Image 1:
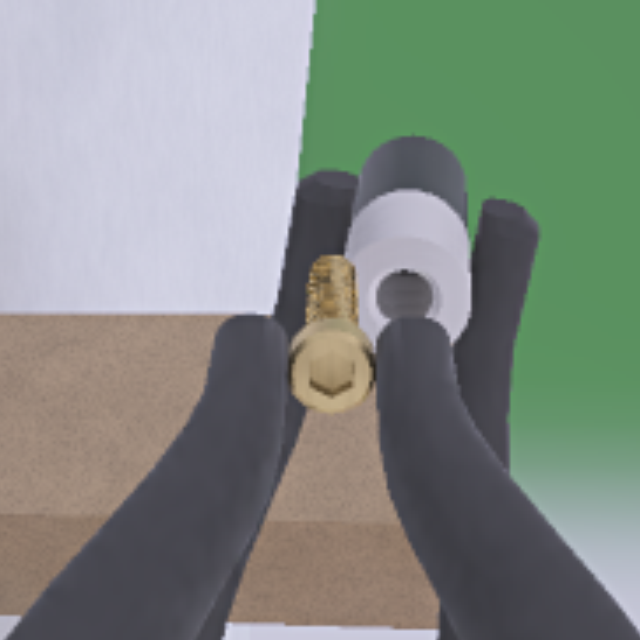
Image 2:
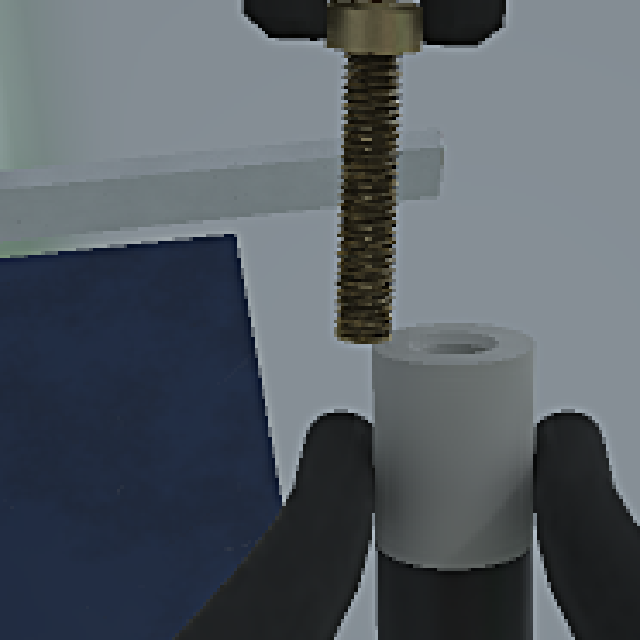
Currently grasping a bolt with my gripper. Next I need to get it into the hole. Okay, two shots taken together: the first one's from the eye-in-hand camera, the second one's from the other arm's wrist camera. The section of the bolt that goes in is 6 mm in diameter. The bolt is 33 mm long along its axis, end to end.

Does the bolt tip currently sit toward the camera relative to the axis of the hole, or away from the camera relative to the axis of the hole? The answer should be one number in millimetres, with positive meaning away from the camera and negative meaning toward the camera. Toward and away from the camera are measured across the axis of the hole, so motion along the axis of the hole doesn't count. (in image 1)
-2

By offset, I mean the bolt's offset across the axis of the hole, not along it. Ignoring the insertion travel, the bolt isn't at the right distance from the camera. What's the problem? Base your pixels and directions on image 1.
It's too close to the camera.

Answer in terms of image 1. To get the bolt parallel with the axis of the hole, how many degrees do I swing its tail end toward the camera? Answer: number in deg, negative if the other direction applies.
-0.6
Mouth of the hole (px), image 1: (404, 299)
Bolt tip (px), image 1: (333, 276)
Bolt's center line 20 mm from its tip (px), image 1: (332, 332)
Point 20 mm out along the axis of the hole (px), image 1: (400, 358)
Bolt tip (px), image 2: (363, 337)
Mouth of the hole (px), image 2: (453, 343)
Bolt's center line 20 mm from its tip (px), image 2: (370, 137)
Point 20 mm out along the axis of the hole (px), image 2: (451, 141)
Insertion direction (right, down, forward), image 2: [0.01, 0.95, 0.30]
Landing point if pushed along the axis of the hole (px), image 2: (363, 340)
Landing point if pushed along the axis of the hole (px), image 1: (333, 276)
